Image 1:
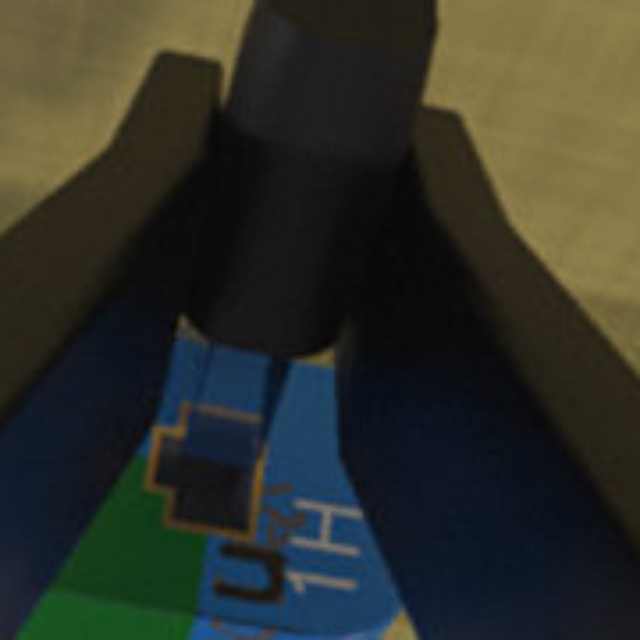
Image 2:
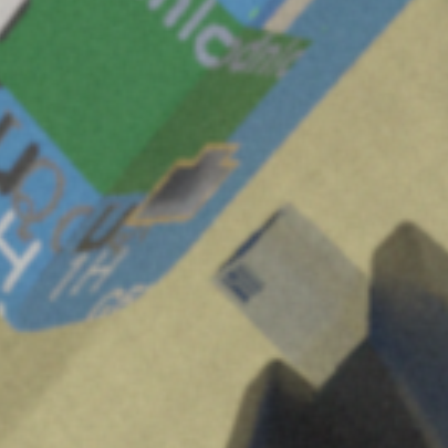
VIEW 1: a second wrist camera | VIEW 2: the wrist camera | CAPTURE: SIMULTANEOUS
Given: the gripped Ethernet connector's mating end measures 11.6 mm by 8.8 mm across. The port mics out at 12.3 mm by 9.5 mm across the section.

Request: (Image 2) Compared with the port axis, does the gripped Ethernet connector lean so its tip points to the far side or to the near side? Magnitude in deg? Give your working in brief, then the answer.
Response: Tip at [247, 244]
10 mm back along its center line: [320, 314]
If it were straight, that would be at [314, 317]
The difference has a component of 3.5 px to the far side
At about 1.9 px/mm, that's 3.5 / 1.9 = 1.8 mm
Its tail end leans asin(1.8 / 10) = 10° that way, so its tip points to the near side
Answer: near side, 10 deg
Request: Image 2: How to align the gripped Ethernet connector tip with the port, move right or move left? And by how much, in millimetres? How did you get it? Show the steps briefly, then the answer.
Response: Tip at [247, 244], port at [183, 191]
Gap along the axis ≈ 8.4 mm
Pushed straight in, it lands at [193, 185]
Its miss has a component of 11.5 px right
Scale that way ≈ 9.97 px/mm
Offset = 11.5 / 9.97 = 1.2 mm
Answer: left, 1.2 mm
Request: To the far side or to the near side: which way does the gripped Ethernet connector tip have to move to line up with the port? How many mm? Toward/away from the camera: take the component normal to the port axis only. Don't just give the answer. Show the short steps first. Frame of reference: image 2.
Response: Image 2: tip at [247, 244], port at [183, 191]
Image 1: tip at [224, 415], port at [217, 470]
Let g be the gap along the axis, d the offset away from image 2's camera, and s the offset to the right in image 2
s ≈ 1.2 mm
In image 2 it looks 8.1 mm out along the axis: 0.95 g + 0.32 d = 8.1
In image 1 it looks 4.9 mm out along the axis: 0.5 g + 0.85 d + 0.17 s = 4.9
Solving: g = 8.3 mm, d = 0.6 mm
Answer: near side, 0.6 mm
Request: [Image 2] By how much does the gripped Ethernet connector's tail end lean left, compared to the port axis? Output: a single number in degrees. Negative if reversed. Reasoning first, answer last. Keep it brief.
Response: Tip at [247, 244]
10 mm back along its center line: [320, 314]
If it were straight, that would be at [314, 317]
The difference has a component of 6.0 px right
At about 10.19 px/mm, that's 6.0 / 10.19 = 0.6 mm
Its tail end leans asin(0.6 / 10) = 3° that way, so its tip points left
Answer: -3
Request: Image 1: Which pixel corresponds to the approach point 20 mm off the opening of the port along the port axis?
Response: [256, 358]
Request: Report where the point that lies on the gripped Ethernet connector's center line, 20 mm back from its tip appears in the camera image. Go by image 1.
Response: [273, 256]
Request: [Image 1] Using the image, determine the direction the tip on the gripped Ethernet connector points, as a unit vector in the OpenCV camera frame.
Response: [-0.21, 0.76, 0.62]
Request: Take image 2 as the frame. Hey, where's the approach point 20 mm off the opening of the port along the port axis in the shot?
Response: [316, 336]
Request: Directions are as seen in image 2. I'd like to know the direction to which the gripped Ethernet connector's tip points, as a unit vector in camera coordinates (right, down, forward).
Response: [-0.72, -0.70, -0.05]
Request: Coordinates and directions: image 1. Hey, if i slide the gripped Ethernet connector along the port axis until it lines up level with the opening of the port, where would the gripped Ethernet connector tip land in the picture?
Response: [209, 459]
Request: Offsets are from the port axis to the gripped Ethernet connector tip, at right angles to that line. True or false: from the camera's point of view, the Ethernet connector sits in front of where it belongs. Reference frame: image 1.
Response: False
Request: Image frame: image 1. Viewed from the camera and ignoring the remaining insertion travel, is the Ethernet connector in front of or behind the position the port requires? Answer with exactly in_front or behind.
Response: behind
